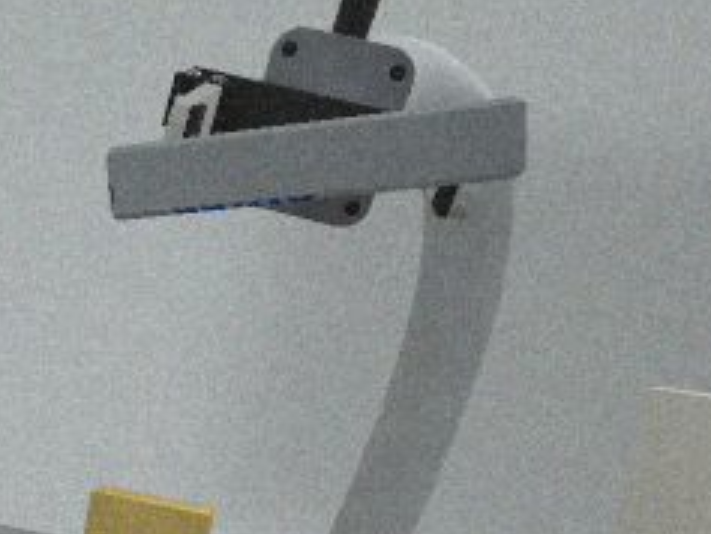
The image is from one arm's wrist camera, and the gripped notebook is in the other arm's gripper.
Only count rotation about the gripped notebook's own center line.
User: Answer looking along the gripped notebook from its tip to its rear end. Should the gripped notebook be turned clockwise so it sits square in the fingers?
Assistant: Yes
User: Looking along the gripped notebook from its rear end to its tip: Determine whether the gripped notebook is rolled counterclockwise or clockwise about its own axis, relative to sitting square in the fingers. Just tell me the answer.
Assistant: Clockwise
